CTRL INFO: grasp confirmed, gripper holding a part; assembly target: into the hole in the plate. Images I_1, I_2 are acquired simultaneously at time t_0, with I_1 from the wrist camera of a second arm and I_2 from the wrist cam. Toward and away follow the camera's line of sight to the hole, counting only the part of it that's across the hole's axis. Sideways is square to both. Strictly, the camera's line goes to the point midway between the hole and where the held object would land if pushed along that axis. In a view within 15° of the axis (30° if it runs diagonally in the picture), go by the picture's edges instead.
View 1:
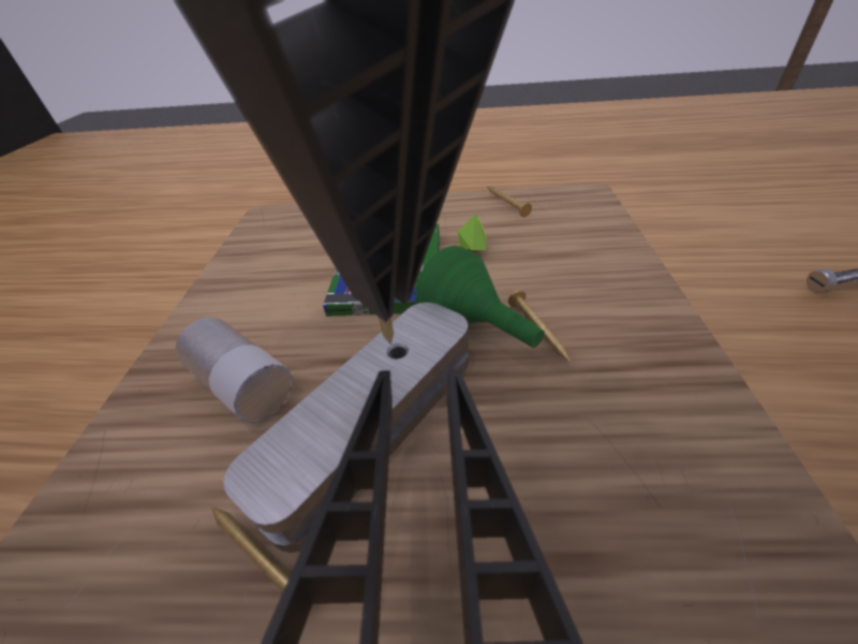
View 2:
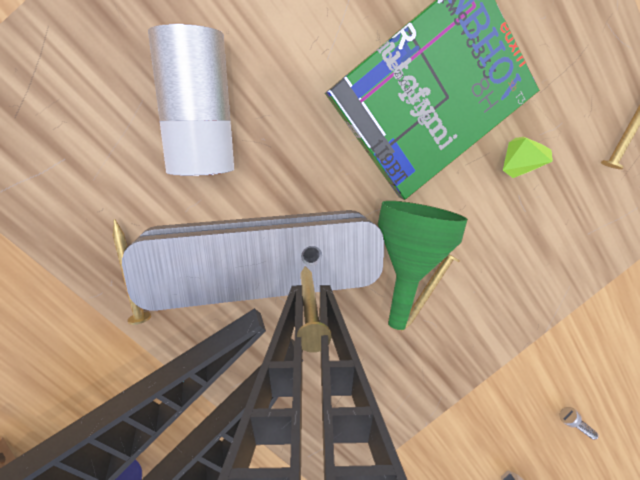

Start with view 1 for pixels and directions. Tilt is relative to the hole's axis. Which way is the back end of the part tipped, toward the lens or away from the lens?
Toward the lens

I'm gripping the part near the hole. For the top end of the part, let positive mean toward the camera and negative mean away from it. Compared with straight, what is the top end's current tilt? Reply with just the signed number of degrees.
7

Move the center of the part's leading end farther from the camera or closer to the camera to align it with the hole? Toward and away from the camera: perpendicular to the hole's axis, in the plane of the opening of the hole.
farther

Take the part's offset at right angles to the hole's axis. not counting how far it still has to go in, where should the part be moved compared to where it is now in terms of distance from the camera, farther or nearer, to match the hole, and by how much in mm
farther, 3.6 mm
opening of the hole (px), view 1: (397, 350)
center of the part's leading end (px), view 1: (390, 344)
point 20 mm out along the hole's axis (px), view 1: (390, 313)
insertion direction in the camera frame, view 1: [0.08, 0.74, 0.67]
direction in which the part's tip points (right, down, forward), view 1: [0.07, 0.65, 0.76]
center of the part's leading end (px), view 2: (305, 266)
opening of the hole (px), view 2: (311, 256)
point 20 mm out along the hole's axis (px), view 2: (320, 273)
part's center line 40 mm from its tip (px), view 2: (312, 324)
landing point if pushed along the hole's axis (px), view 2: (302, 259)
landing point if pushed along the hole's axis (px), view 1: (393, 358)
